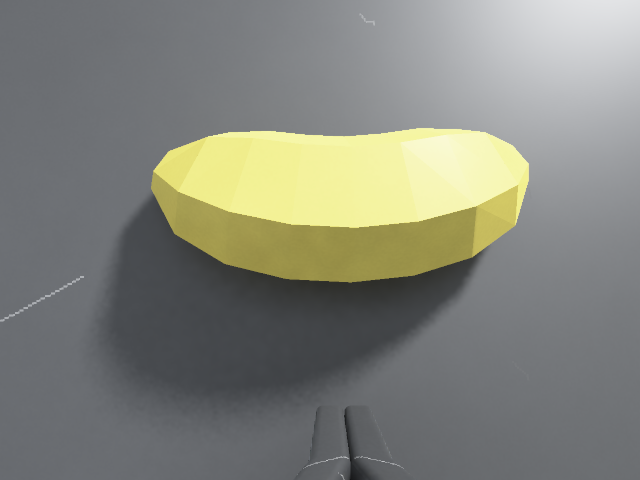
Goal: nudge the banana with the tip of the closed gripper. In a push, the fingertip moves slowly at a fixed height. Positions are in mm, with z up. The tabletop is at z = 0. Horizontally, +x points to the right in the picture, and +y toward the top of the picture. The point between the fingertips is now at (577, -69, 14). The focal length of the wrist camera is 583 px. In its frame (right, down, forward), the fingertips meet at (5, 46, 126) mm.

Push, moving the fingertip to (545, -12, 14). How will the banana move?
It slides, and turns clockwise by about 30° (seen from above).

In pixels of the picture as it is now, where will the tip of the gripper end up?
(208, 198)

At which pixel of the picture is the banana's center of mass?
(346, 197)
